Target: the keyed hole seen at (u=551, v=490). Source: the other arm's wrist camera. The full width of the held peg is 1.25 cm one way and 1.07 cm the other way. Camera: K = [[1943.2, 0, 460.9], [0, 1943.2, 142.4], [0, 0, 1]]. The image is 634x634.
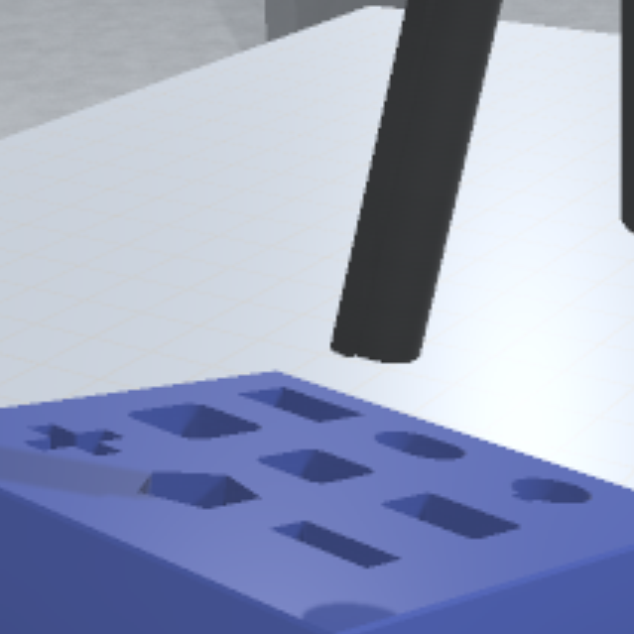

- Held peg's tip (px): [375, 348]
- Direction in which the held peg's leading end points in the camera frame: [-0.22, 0.96, 0.19]
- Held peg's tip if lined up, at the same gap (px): [573, 330]
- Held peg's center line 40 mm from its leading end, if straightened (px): [419, 14]
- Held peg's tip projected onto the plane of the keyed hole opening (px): [352, 526]
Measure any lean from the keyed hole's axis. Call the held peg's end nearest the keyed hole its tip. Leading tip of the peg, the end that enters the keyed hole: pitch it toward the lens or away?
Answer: Toward the lens
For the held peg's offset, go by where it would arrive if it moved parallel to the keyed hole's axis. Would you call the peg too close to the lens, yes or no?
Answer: Yes
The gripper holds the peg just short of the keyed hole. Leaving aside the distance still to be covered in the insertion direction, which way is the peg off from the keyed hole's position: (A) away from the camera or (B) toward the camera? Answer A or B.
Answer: B
